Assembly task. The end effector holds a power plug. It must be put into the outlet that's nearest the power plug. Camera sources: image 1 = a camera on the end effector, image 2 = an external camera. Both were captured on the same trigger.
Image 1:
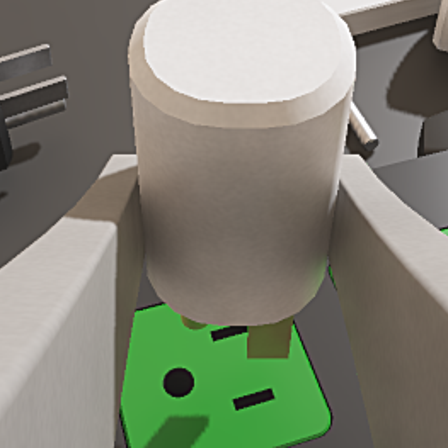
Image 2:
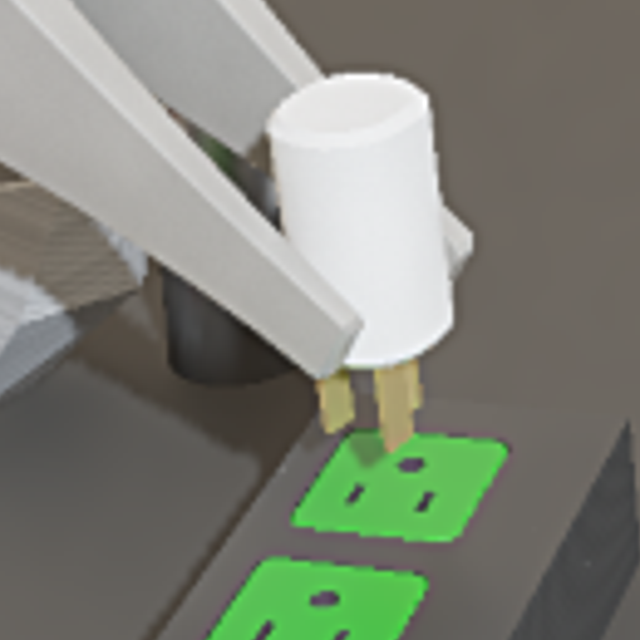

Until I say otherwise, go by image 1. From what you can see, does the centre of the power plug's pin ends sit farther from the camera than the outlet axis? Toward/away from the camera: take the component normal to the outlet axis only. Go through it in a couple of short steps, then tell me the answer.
Image 1: tip at (233, 318), outlet at (212, 372)
Image 2: tip at (387, 421), outlet at (400, 482)
Let g be the gap along the axis, d the offset away from image 1's camera, and s the offset to the right in image 1
s ≈ 3.2 mm
In image 1 it looks 8.1 mm out along the axis: 0.46 g + 0.89 d - 0.02 s = 8.1
In image 2 it looks 10.4 mm out along the axis: 0.85 g - 0.35 d - 0.39 s = 10.4
Solving: g = 14.4 mm, d = 1.7 mm
So: Yes

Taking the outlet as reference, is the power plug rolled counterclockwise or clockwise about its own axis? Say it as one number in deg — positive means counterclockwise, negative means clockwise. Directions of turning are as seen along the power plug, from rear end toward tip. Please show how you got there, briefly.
Across its tip, its midline runs from (181, 317) to (285, 318)
Matched to the outlet, that would run from (183, 331) to (282, 304)
So it's rolled about 17° clockwise
So: -17
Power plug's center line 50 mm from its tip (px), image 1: (240, 96)
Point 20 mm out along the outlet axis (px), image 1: (212, 308)
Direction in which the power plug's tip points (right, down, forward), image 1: [-0.01, 0.74, 0.67]
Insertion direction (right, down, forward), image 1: [-0.01, 0.74, 0.67]
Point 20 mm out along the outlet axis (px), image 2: (387, 382)
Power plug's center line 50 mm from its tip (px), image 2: (353, 156)
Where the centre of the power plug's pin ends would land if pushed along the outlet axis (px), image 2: (396, 493)
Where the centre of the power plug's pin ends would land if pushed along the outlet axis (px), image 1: (231, 363)

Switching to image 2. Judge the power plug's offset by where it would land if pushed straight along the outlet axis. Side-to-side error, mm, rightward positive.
-0.8 mm
